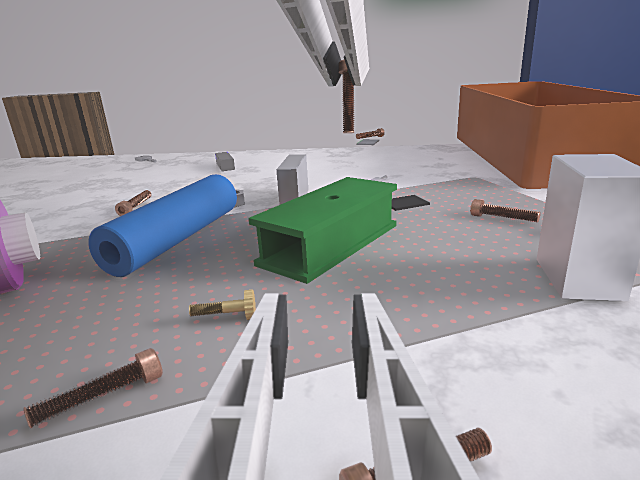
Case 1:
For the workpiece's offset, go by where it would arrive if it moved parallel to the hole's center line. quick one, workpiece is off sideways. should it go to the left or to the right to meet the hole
to the left
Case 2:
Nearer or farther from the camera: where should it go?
nearer
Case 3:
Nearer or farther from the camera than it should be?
farther
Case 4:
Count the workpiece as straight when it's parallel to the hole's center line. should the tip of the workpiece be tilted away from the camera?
yes
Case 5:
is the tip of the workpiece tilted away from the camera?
no
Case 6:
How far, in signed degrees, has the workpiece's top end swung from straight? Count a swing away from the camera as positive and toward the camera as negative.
+17°
